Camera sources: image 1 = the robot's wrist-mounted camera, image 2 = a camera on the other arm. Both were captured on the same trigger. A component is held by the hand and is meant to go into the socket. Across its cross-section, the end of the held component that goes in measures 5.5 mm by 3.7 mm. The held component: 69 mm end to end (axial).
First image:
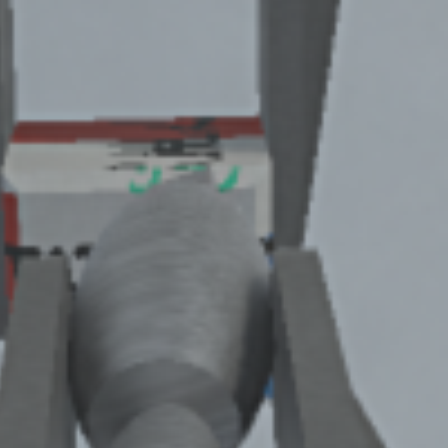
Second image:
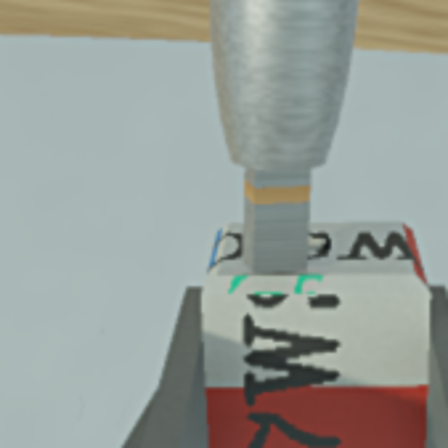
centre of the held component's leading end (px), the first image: (185, 195)
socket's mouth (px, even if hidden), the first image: (158, 309)
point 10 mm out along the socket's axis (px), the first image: (159, 349)
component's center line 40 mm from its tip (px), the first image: (167, 381)
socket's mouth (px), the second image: (301, 243)
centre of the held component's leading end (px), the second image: (274, 266)
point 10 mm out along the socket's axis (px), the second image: (300, 150)
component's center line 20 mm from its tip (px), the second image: (281, 62)
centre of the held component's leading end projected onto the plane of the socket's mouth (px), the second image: (274, 274)
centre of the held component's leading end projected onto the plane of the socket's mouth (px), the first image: (185, 193)

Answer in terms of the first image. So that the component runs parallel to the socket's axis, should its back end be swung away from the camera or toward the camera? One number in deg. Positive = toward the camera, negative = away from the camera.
2

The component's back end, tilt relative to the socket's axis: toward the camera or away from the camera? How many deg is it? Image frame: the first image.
away, 2°

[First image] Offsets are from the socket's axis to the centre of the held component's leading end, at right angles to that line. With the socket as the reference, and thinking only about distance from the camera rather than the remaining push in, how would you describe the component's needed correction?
Further from the camera

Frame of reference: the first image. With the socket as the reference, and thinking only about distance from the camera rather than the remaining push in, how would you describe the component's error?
Closer to the camera than the target

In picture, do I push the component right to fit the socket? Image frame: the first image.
No

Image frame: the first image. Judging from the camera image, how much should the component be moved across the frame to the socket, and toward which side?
2.5 mm toward the left

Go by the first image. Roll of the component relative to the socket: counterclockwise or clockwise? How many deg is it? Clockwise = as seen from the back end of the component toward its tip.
counterclockwise, 19°

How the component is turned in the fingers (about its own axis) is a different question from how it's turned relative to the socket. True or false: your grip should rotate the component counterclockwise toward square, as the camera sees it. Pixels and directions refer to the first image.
False

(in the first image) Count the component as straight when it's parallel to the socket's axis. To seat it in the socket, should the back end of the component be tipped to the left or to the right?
right

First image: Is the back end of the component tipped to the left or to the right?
left

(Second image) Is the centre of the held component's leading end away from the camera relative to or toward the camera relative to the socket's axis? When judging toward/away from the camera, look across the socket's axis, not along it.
toward

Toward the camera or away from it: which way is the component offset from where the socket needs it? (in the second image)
Toward

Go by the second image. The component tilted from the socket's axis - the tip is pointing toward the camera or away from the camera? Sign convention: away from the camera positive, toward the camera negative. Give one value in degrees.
-1

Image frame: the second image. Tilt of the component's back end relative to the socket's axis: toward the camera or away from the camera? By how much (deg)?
away, 1°
